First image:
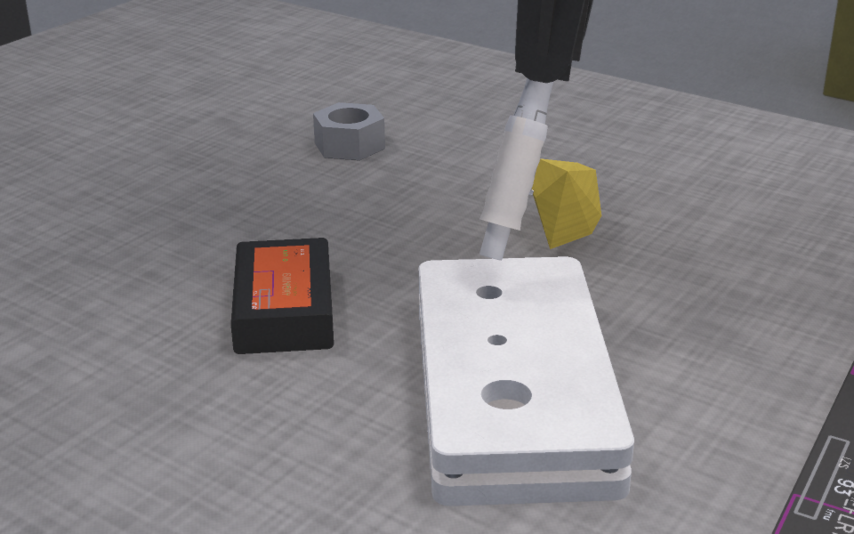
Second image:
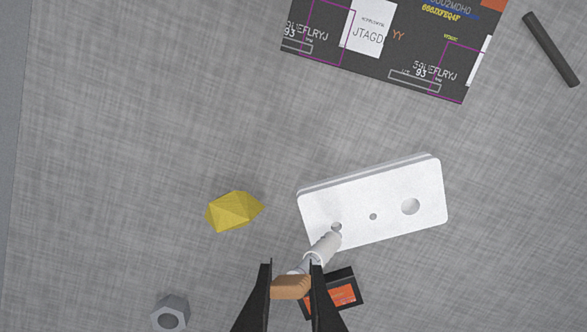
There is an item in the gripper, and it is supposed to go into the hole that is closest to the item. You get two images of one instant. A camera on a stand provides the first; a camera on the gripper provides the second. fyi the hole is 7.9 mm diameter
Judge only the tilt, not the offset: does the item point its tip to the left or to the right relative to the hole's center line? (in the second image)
Right
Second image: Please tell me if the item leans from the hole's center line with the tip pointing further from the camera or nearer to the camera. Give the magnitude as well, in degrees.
20° further
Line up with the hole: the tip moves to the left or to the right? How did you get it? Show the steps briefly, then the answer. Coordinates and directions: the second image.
Tip at (337, 235), hole at (336, 226)
Gap along the axis ≈ 11.2 mm
Pushed straight in, it lands at (334, 226)
Its miss has a component of 1.9 px to the left
Scale that way ≈ 1.43 px/mm
Offset = 1.9 / 1.43 = 1.3 mm
Answer: Right
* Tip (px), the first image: (490, 257)
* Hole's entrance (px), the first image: (489, 292)
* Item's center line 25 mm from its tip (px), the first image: (513, 176)
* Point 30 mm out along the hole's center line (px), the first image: (491, 203)
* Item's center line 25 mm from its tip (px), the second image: (323, 249)
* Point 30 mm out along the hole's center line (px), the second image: (344, 252)
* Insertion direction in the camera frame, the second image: [-0.03, -0.31, 0.95]
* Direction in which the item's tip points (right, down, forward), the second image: [0.45, -0.12, 0.89]
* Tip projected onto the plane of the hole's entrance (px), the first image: (489, 290)
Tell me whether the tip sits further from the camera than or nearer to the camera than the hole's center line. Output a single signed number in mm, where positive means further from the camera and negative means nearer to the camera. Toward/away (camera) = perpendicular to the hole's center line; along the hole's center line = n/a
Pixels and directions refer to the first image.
1.4
